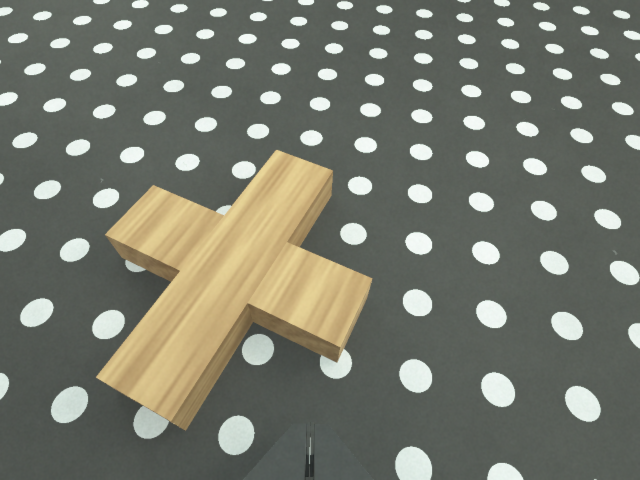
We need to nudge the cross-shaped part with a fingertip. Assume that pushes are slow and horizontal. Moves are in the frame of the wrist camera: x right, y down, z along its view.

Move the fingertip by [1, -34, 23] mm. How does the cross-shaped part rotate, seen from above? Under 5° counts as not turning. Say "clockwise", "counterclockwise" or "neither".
counterclockwise

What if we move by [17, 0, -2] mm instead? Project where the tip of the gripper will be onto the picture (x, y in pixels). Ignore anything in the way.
[369, 435]

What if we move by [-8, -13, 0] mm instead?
[284, 389]
